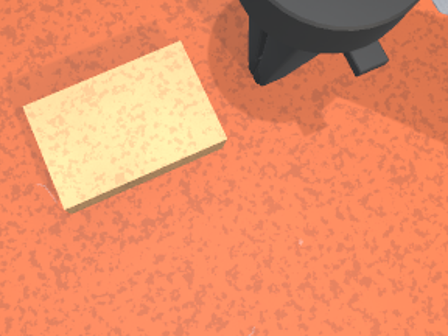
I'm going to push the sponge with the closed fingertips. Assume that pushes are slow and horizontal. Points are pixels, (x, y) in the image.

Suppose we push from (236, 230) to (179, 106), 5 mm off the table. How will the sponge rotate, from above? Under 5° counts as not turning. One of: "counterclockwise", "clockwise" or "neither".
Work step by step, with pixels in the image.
In the image, it goes mostly up.
The center of mass is at (125, 128).
The push's line passes right of the center of mass.
Pushing up, right of the center of mass, turns it counterclockwise.
Answer: counterclockwise
